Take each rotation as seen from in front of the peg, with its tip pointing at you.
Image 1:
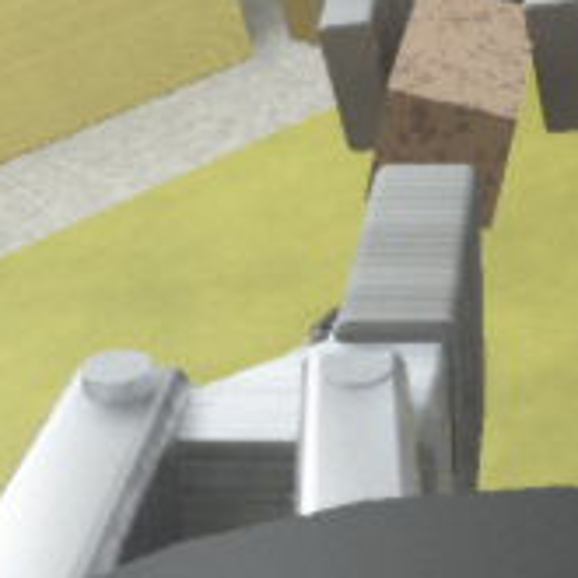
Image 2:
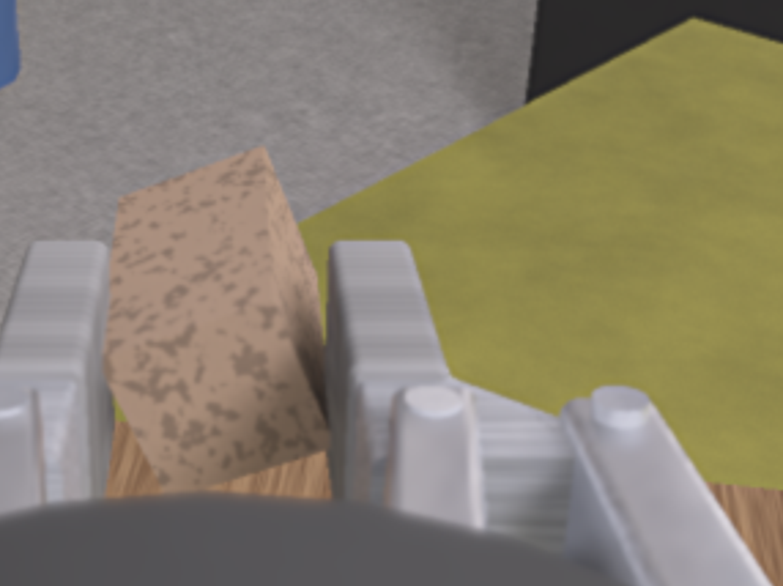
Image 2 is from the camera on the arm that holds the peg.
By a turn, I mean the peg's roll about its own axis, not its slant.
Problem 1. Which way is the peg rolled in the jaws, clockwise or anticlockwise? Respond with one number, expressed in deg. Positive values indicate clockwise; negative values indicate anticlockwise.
21
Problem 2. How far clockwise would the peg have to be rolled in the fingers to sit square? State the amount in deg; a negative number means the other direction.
-21
